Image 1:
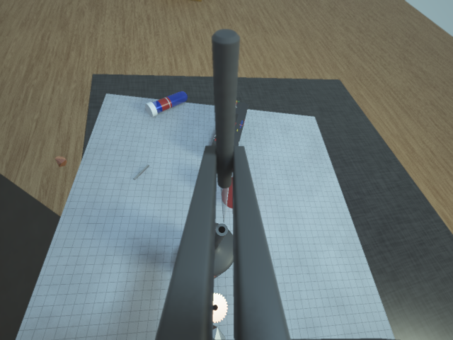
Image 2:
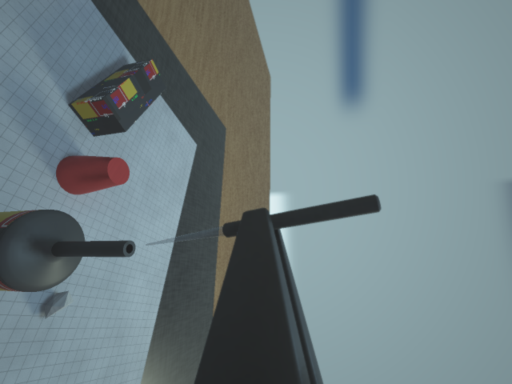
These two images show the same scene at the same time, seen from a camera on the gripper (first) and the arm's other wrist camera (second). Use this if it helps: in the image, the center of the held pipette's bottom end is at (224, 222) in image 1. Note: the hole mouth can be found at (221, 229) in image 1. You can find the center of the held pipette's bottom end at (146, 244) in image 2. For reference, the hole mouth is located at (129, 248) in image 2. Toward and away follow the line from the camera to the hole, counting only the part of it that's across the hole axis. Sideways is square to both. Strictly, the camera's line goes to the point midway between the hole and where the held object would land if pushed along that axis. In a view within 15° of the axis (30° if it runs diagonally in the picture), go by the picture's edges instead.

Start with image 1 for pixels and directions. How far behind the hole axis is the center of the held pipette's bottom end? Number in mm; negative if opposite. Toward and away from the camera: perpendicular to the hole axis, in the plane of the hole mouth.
+2.0
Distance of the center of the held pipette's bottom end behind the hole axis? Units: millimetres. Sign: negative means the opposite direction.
+2.0
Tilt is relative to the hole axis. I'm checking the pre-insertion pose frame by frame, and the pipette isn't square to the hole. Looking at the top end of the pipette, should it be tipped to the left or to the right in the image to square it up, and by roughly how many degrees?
To the right, about 11°
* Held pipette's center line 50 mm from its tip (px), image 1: (224, 187)
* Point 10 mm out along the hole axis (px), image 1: (224, 225)
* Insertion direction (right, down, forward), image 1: [-0.19, 0.52, 0.83]
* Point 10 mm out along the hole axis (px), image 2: (143, 248)
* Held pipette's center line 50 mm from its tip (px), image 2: (217, 231)
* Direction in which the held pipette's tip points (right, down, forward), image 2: [-0.92, 0.21, 0.34]
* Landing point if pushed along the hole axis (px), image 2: (130, 245)
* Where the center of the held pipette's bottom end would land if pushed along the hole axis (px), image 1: (221, 226)
